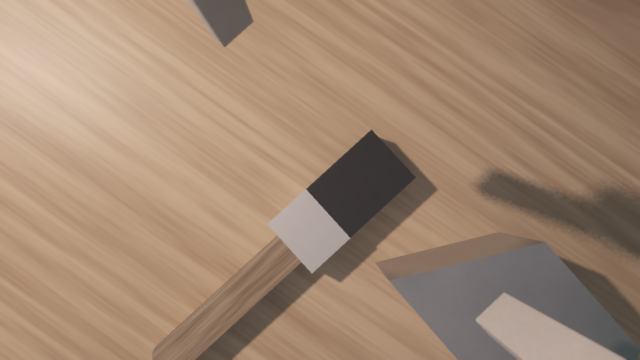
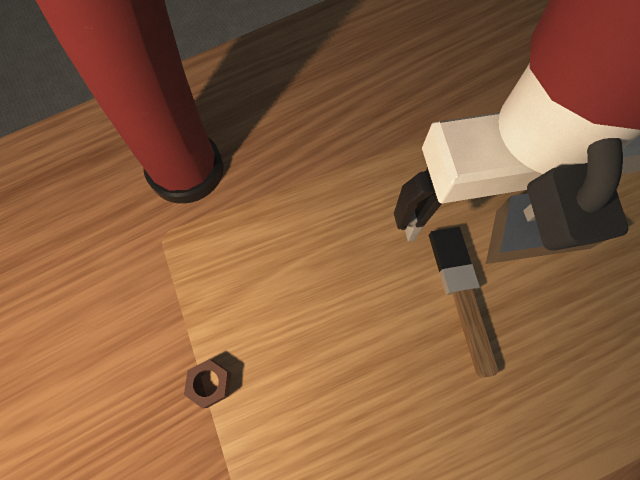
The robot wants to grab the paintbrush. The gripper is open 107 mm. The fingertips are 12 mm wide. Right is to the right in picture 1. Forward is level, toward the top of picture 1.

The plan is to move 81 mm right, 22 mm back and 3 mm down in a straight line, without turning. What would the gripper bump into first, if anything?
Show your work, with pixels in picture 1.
Path of the gripper's tip: [362, 168] to [633, 241]
Height above the table: 88 mm to 84 mm
Nothing is in the way.
Answer: Nothing
